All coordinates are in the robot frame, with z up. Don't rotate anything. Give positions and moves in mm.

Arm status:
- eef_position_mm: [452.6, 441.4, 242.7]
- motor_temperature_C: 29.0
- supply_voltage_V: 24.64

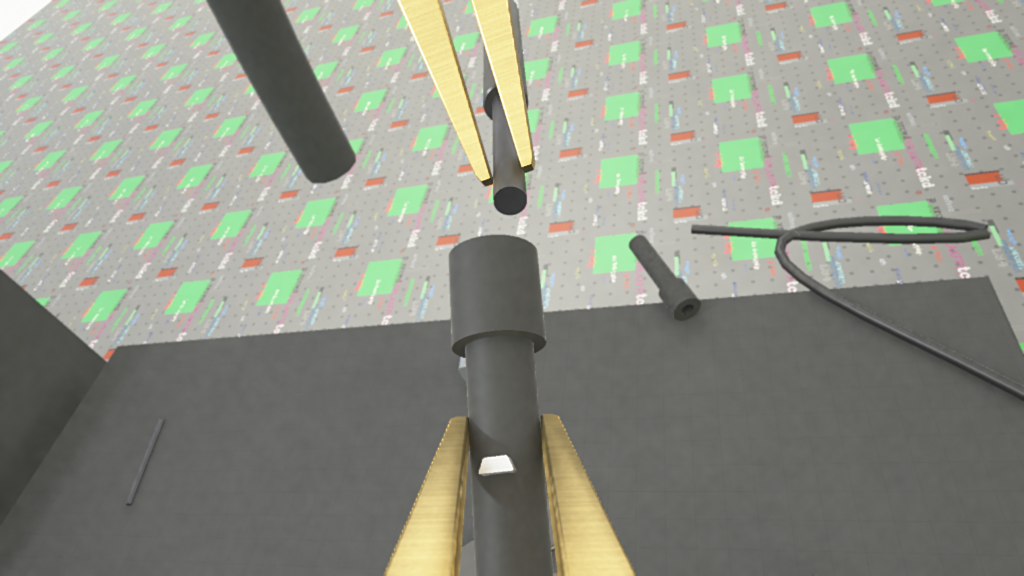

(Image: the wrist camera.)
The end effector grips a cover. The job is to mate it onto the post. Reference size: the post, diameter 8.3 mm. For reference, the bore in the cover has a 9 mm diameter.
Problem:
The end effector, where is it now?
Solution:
[452.6, 441.4, 242.7]
